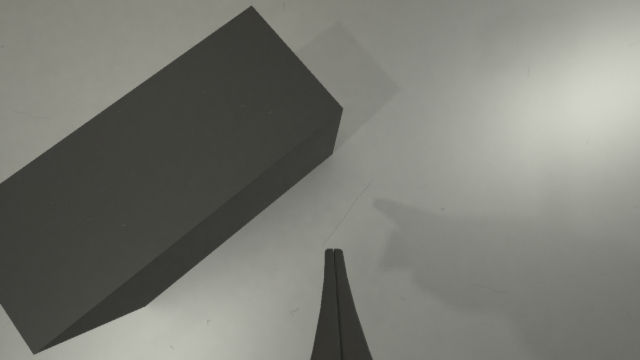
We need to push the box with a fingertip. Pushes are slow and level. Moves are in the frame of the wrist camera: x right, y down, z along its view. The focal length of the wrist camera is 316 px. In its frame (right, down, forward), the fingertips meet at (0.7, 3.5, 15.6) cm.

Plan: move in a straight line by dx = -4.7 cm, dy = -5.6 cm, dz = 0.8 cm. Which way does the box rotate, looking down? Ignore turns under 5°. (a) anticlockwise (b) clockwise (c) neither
a

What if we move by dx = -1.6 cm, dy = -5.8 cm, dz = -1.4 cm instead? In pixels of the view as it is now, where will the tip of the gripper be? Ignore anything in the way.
(299, 128)

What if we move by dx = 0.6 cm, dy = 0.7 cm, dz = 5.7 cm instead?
(338, 242)

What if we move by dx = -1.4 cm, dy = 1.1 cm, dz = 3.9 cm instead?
(308, 255)

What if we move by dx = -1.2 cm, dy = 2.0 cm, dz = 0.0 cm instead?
(309, 291)

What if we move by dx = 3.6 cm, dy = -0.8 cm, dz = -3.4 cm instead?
(430, 250)

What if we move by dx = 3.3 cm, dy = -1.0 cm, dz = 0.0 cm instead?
(401, 230)

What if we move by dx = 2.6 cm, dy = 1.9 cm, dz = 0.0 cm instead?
(385, 289)
